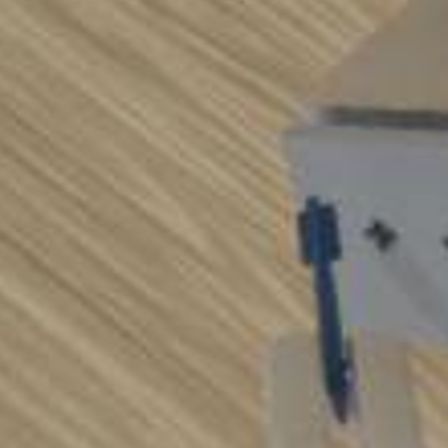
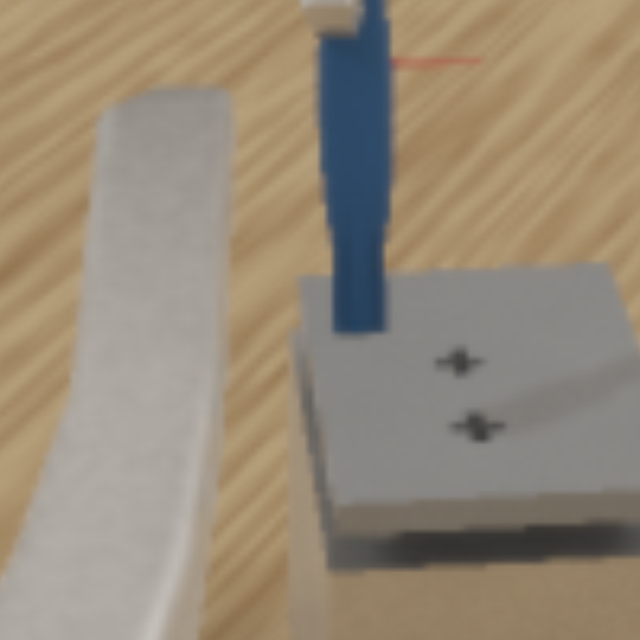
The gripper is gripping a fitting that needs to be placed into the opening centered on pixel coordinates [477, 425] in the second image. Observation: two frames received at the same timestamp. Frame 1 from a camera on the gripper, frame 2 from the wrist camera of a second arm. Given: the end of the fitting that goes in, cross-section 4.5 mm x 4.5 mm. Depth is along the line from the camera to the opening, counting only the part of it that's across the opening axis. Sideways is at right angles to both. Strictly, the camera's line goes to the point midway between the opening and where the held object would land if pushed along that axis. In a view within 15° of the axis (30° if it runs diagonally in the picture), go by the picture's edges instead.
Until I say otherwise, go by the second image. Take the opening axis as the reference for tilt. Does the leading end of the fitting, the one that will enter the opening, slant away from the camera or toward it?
toward
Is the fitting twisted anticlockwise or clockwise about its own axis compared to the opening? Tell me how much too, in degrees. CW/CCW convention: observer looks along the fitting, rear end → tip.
Hard to tell from this view: probably between 10° clockwise and 20° anticlockwise. A closer look or another angle would help.
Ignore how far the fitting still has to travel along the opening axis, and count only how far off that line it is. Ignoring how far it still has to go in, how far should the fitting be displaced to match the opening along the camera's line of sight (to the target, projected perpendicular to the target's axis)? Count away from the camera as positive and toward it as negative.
+1.8 mm
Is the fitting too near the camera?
Yes
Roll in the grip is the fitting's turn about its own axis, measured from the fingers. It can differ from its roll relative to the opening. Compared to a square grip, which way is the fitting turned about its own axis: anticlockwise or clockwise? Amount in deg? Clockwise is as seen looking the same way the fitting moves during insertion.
Hard to tell from this view: probably between 12° anticlockwise and 42° anticlockwise. A closer look or another angle would help.
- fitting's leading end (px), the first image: (316, 211)
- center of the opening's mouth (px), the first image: (380, 235)
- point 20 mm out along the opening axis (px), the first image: (298, 334)
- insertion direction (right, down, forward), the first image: [0.55, -0.63, 0.55]
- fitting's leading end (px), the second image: (359, 333)
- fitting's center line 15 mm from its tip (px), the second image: (356, 161)
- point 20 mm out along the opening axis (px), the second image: (483, 225)
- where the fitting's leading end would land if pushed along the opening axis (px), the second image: (359, 434)
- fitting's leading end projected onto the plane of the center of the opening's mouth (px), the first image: (358, 163)
